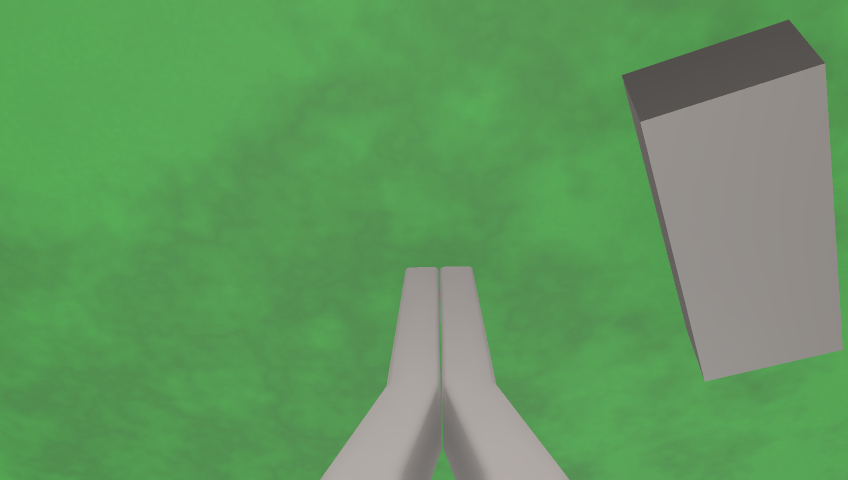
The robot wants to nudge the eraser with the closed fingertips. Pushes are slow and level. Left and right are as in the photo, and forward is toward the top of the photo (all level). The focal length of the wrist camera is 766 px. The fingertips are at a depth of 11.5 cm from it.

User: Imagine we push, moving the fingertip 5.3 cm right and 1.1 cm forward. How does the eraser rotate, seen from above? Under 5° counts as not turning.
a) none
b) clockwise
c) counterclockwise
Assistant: c
